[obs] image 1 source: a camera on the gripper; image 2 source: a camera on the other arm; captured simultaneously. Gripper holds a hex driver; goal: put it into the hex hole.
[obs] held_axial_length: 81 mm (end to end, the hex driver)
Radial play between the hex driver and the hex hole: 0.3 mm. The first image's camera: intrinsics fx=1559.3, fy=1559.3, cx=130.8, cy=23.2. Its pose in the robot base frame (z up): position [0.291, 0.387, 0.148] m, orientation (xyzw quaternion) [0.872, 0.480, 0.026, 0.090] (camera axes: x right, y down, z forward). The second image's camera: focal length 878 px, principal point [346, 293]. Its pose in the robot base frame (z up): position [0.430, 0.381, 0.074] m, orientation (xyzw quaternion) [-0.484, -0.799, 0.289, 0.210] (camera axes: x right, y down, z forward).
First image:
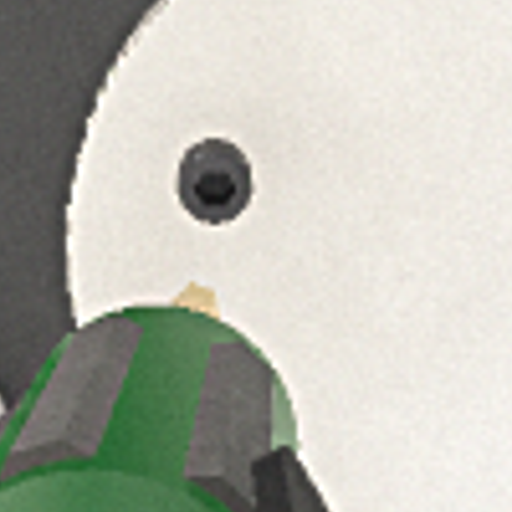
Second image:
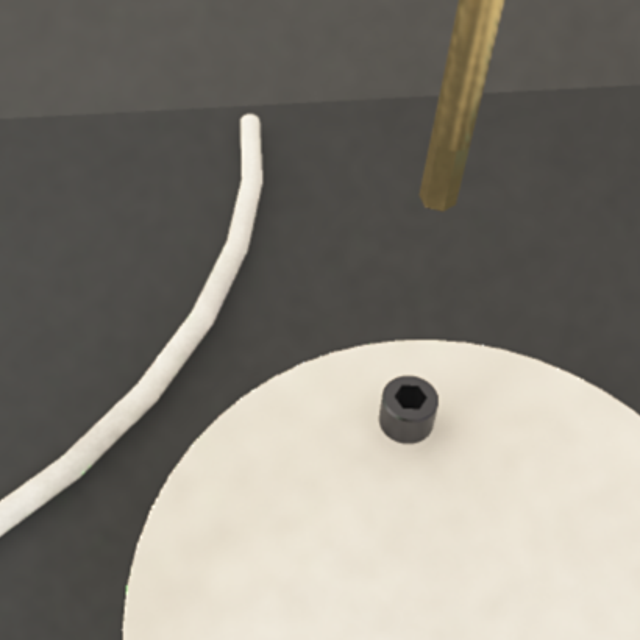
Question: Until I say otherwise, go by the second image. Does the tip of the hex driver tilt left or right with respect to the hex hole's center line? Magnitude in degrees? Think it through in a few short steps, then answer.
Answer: Tip at [437, 201]
20 mm back along its center line: [465, 70]
If it were straight, that would be at [458, 80]
The difference has a component of 5.4 px right
At about 8.16 px/mm, that's 5.4 / 8.16 = 0.7 mm
Its rear end leans asin(0.7 / 20) = 2° that way, so its tip points left
So: left, 2°
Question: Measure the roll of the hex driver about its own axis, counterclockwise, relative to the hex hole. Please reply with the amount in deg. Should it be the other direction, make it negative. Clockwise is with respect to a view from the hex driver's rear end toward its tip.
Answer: -17
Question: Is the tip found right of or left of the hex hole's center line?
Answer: left
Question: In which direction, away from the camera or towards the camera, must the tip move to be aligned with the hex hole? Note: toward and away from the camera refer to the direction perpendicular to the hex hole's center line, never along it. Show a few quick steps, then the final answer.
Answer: The second image: tip at [437, 201], hex hole at [410, 397]
The first image: tip at [196, 305], hex hole at [214, 189]
Let g be the gap along the axis, d the offset away from the second image's camera, and s the offset to the right in the second image
s ≈ -1.5 mm
In the second image it looks 27.2 mm out along the axis: 0.58 g + 0.81 d + 0.01 s = 27.2
In the first image it looks 12.1 mm out along the axis: 0.28 g - 0.68 d - 0.68 s = 12.1
Solving: g = 44.2 mm, d = 1.9 mm
So: towards
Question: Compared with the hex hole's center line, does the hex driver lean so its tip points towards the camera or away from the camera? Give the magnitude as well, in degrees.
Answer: towards, 7°
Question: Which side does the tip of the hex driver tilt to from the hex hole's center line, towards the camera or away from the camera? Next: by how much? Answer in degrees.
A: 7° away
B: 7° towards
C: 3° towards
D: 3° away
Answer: B
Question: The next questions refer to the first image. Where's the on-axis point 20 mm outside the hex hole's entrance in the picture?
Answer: [216, 236]
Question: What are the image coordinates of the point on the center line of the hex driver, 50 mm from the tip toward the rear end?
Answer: [149, 477]
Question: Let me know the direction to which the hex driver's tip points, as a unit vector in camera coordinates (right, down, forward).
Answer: [0.11, -0.07, 0.99]
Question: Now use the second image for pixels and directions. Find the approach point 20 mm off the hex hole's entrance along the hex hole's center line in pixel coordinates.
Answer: [424, 323]
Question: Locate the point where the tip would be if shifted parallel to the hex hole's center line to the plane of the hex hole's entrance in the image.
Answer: [404, 386]
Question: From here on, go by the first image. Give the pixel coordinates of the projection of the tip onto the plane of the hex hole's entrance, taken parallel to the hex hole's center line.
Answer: [196, 187]
